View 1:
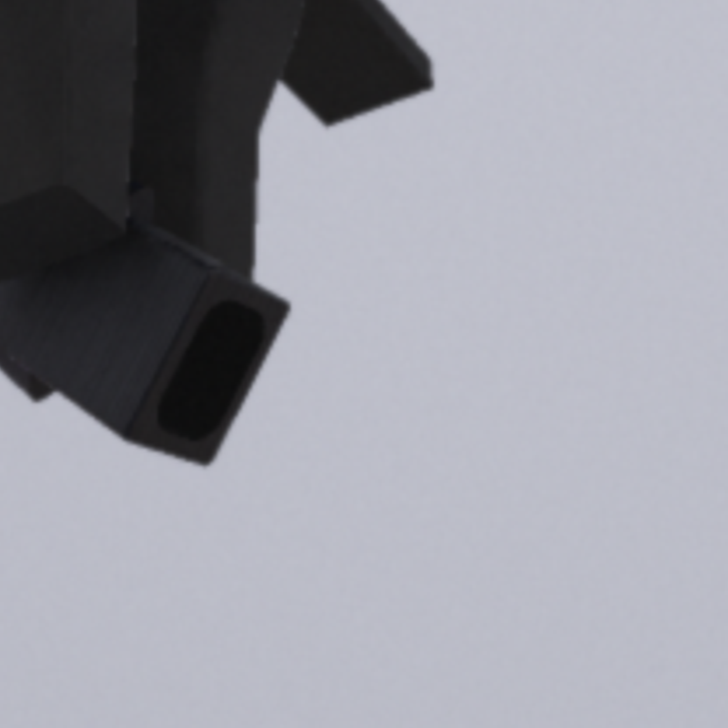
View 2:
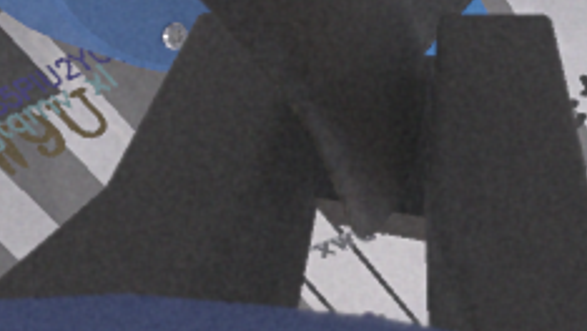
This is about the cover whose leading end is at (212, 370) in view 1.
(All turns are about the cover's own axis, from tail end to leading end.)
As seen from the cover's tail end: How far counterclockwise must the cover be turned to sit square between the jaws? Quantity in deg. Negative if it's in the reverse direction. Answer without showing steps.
10
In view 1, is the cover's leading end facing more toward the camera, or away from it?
Toward
